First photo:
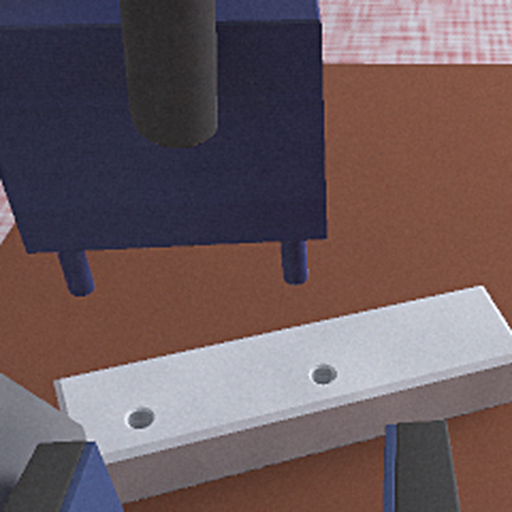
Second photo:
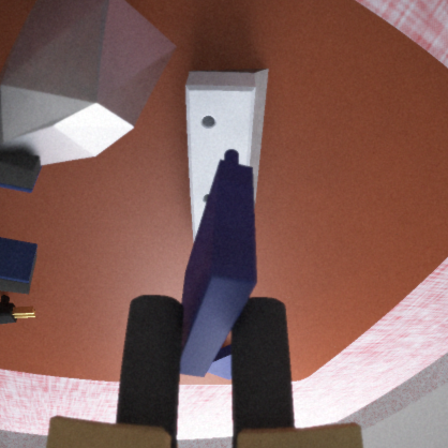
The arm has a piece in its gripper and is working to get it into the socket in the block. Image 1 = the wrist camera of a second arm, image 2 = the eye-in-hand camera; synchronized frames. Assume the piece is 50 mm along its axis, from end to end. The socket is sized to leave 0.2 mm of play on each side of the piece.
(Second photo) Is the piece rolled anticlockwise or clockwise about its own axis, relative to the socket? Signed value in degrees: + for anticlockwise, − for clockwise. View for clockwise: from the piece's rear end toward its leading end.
-14
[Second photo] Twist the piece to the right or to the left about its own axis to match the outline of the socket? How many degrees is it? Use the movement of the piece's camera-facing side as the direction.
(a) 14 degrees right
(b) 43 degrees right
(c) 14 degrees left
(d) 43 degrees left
c
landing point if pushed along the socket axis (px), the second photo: (218, 153)
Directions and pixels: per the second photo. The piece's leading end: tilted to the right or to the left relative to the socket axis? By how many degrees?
right, 1 degree
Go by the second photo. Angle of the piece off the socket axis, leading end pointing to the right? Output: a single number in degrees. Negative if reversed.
1
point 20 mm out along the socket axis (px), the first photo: (224, 320)
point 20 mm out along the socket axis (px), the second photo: (205, 197)
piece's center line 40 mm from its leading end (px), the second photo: (208, 304)
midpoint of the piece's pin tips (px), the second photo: (216, 200)
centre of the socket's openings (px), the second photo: (208, 163)
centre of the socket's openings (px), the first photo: (233, 395)
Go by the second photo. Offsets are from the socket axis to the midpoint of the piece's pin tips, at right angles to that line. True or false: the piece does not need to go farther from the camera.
False
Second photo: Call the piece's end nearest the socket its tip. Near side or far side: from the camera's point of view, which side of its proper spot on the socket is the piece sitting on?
Near side
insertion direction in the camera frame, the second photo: [-0.04, -0.71, 0.70]
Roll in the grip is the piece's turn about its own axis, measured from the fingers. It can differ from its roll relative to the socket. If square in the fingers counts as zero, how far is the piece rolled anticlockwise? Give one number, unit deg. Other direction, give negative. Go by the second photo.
-14
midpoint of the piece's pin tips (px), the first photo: (190, 284)
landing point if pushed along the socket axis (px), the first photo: (206, 387)
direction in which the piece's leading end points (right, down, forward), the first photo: [-0.05, 0.60, 0.80]
